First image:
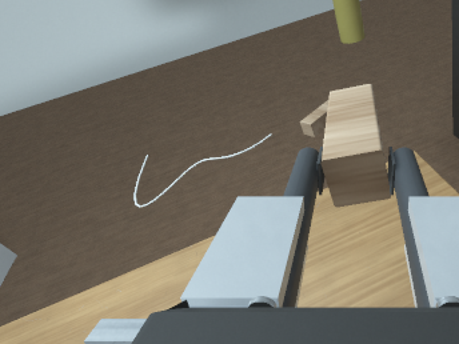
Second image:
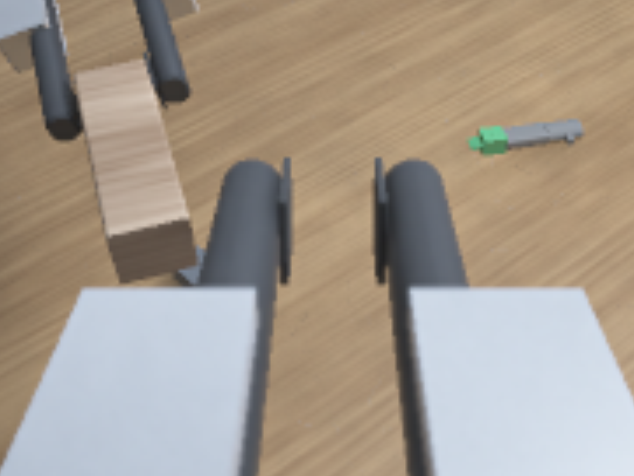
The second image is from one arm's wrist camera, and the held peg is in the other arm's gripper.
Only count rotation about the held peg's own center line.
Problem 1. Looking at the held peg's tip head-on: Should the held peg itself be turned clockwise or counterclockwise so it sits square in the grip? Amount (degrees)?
11 degrees counterclockwise

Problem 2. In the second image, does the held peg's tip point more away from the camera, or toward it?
Toward

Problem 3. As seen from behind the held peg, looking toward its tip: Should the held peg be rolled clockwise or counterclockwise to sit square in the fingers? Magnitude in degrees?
11 degrees clockwise

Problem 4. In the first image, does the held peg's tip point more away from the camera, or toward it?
Away

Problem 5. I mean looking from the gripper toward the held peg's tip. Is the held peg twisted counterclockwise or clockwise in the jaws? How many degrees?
11 degrees counterclockwise
